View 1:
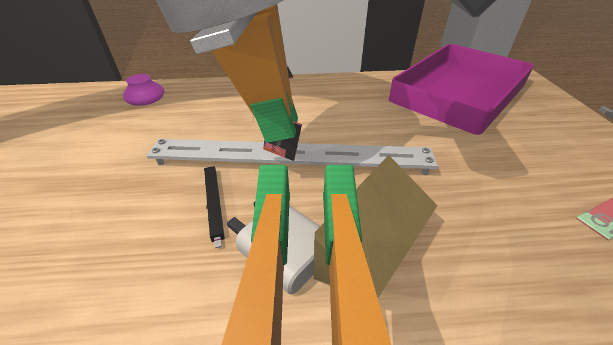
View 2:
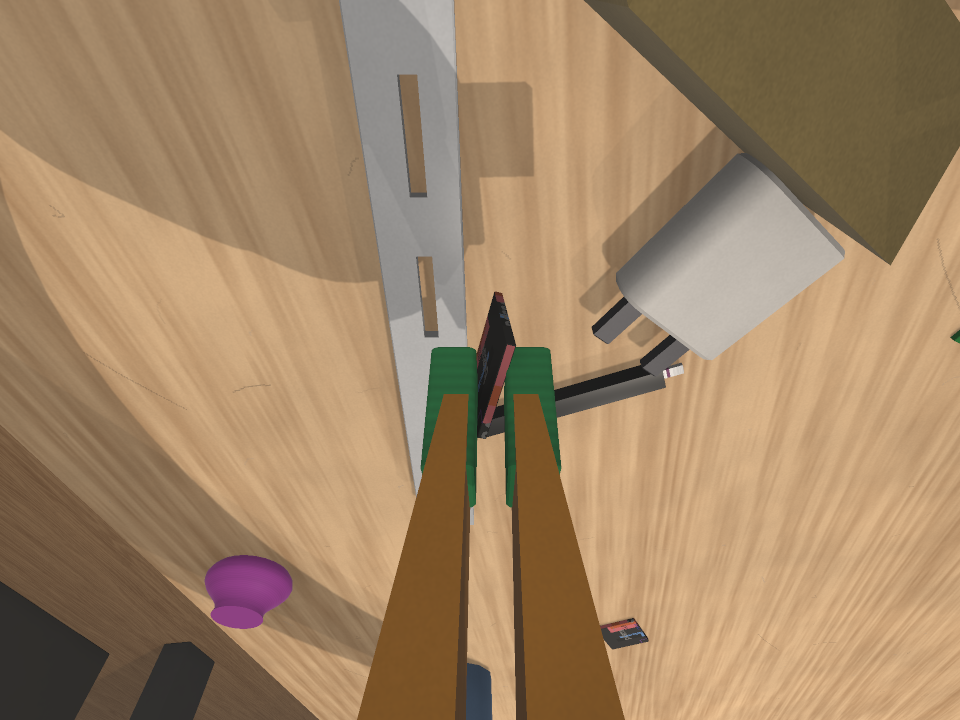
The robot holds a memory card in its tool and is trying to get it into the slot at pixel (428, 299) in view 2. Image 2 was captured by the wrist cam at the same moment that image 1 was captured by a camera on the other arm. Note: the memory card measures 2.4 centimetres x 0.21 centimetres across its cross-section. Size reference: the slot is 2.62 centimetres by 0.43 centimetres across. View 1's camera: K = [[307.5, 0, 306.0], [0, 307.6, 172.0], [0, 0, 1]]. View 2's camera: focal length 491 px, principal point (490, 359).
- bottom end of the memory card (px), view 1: (278, 154)
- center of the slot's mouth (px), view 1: (288, 151)
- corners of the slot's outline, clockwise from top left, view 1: (272, 149), (305, 150), (304, 154), (271, 152)
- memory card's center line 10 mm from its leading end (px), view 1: (280, 144)
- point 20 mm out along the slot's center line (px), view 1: (287, 130)
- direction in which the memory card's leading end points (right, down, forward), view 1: [-0.18, 0.69, 0.70]
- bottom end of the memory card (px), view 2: (486, 332)
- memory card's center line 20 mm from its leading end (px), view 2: (491, 367)
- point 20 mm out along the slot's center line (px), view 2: (422, 341)
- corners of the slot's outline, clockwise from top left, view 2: (416, 256), (432, 256), (438, 337), (424, 337)
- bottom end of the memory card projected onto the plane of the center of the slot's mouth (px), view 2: (485, 313)
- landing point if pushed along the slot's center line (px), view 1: (279, 164)
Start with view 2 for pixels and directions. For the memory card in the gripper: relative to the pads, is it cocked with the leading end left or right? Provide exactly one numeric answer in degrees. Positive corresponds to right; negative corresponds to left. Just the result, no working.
-4
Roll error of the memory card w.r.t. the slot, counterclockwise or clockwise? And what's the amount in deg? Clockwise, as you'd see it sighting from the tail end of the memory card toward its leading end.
clockwise, 16°
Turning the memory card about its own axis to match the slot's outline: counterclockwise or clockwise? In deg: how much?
counterclockwise, 16°
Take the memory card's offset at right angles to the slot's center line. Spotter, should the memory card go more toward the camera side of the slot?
Yes
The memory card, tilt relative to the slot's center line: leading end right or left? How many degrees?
left, 2°
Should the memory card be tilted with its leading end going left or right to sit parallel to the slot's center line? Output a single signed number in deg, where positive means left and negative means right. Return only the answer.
-2
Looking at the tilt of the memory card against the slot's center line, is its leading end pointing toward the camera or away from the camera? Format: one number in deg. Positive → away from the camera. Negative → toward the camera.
+11
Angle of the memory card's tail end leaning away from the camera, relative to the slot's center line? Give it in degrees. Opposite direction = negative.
-11
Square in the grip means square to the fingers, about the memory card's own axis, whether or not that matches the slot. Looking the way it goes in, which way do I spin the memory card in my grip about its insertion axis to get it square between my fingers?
Counterclockwise
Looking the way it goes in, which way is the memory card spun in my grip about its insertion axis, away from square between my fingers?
Clockwise
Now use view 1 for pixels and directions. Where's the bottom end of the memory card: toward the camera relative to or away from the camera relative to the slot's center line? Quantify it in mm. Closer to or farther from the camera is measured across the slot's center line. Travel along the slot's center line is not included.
toward, 15.2 mm
